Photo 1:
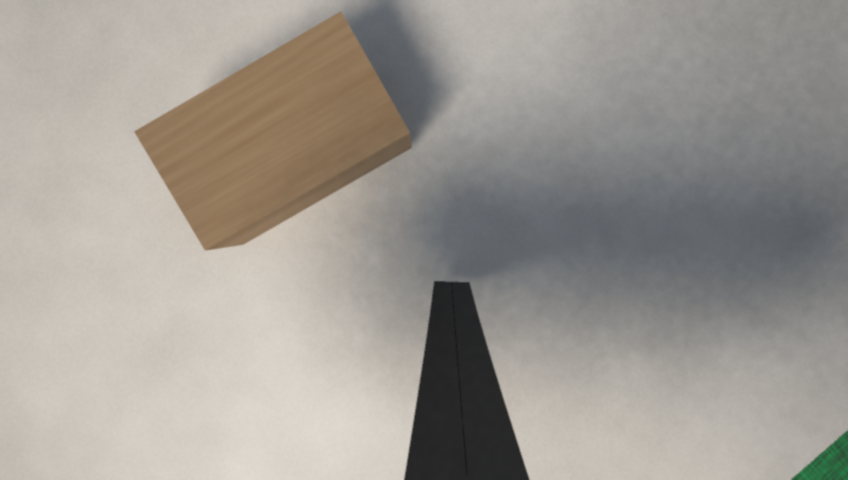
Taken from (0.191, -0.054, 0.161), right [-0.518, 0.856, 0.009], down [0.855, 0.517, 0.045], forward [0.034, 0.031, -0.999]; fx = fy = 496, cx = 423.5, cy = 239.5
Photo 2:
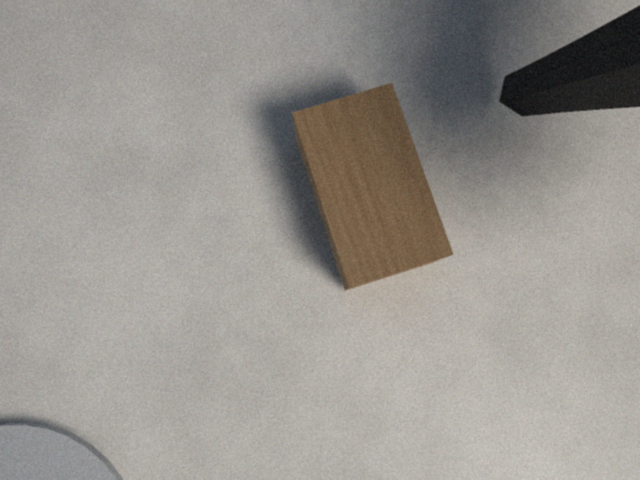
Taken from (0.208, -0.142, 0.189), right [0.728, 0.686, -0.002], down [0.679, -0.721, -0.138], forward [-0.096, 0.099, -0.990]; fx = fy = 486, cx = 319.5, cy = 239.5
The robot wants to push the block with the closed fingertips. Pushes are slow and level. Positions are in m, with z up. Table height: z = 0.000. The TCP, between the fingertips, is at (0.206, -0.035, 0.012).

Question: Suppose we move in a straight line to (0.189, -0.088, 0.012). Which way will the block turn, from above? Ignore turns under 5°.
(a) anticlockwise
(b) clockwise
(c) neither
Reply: a
